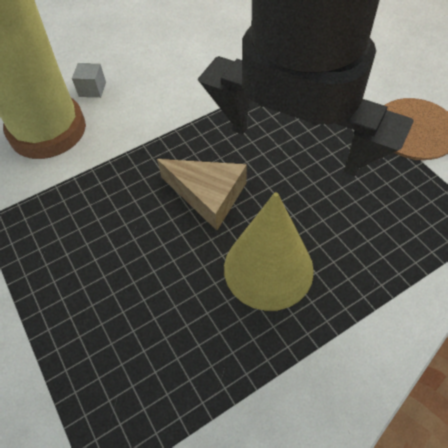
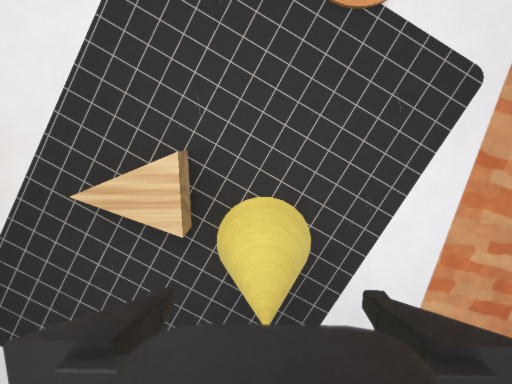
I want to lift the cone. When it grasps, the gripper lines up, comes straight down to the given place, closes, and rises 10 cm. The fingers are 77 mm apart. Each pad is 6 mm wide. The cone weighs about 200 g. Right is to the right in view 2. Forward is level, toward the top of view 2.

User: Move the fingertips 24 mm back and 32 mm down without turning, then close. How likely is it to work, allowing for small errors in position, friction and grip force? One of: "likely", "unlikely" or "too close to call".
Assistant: too close to call
